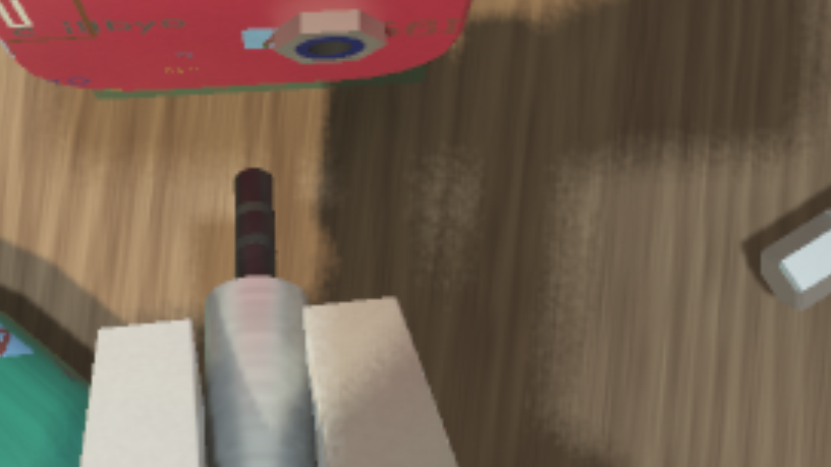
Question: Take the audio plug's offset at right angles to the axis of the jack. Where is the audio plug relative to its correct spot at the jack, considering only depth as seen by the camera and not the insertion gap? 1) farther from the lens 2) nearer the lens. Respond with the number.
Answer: 1
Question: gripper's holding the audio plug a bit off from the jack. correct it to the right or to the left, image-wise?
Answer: to the right
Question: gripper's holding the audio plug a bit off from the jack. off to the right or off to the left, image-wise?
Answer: to the left
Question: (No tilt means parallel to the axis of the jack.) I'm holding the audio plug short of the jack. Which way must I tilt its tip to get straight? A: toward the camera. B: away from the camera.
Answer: A
